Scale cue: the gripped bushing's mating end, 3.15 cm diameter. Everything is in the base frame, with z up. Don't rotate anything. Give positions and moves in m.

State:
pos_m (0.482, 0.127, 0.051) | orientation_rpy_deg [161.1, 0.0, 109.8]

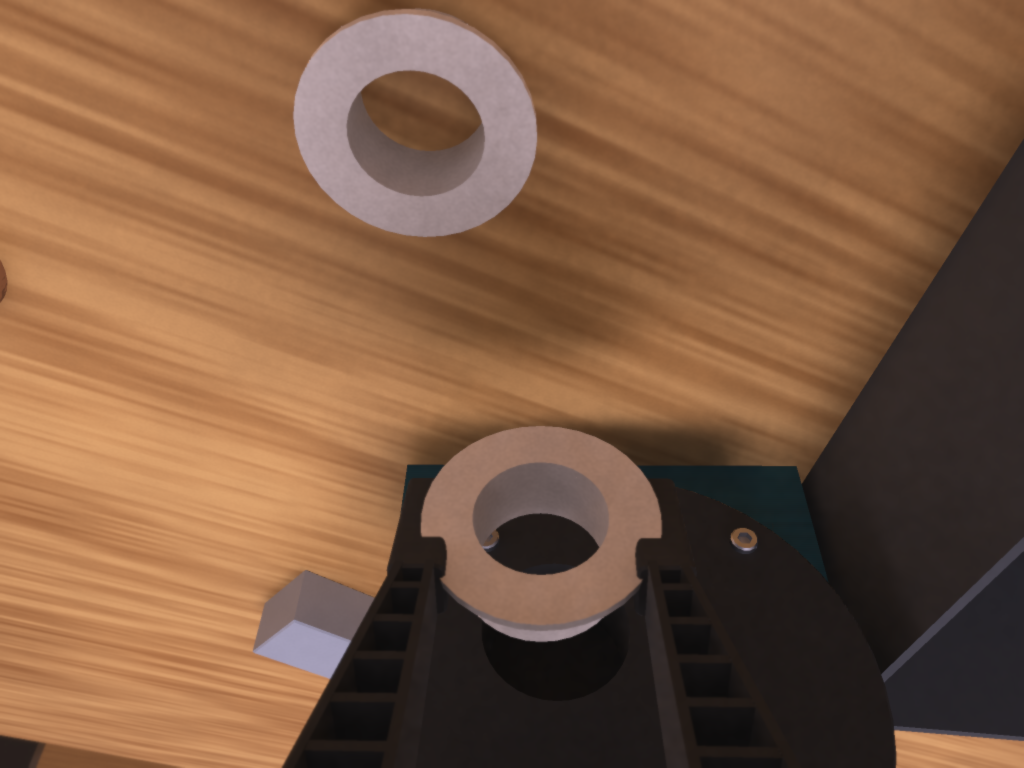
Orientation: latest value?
[161.1, 0.0, 109.8]
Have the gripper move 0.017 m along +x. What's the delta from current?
(0.017, 0.000, 0.000)
